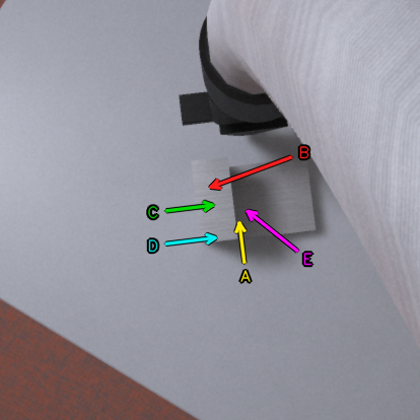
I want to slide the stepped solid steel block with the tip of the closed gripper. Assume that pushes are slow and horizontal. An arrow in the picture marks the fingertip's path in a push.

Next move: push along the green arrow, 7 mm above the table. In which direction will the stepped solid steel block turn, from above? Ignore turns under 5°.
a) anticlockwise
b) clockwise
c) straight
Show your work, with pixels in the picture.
The push goes from [166, 210] to [212, 205].
In the picture, it goes mostly right.
The center of mass is at [236, 201].
The push's line passes through the center of mass.
Pushing right, through the center of mass, slides it with almost no turn.
Answer: c
